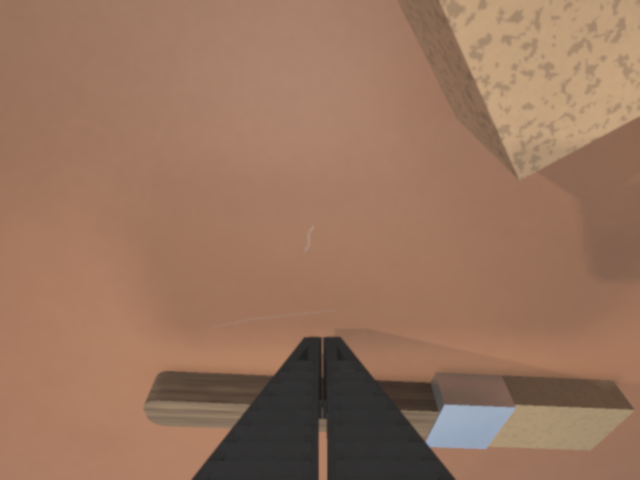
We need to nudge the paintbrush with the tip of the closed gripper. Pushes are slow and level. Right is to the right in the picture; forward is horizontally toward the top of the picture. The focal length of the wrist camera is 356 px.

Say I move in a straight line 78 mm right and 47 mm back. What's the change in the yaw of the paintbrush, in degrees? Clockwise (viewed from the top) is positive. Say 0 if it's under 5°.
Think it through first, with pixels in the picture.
The push goes from (322, 346) to (517, 422).
In the picture, it goes mostly right.
The center of mass is at (410, 409). Projected to the push's height, it's at (412, 415).
The push's line passes above the center of mass.
Pushing right, above the center of mass, turns it clockwise.
Answer: 18

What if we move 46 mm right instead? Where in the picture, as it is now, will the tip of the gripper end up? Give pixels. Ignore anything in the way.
(466, 346)

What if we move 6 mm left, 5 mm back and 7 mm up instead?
(302, 375)

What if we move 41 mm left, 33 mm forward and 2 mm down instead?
(174, 263)
